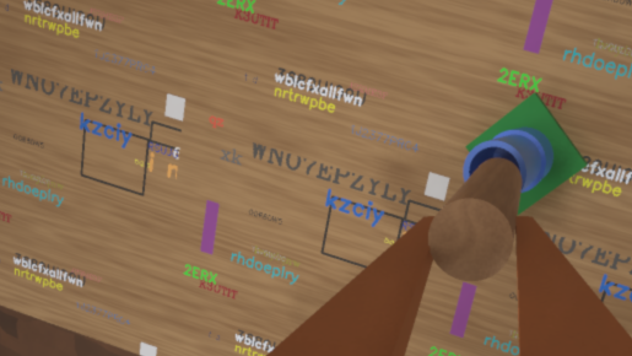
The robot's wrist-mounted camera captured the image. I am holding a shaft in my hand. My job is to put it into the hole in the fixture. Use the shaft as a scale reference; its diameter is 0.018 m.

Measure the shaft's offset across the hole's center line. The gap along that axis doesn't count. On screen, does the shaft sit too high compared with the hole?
No
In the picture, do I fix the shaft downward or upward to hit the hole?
Fix it upward in the picture.
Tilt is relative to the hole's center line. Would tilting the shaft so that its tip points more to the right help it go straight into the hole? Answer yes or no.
yes
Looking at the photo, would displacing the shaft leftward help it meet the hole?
Yes
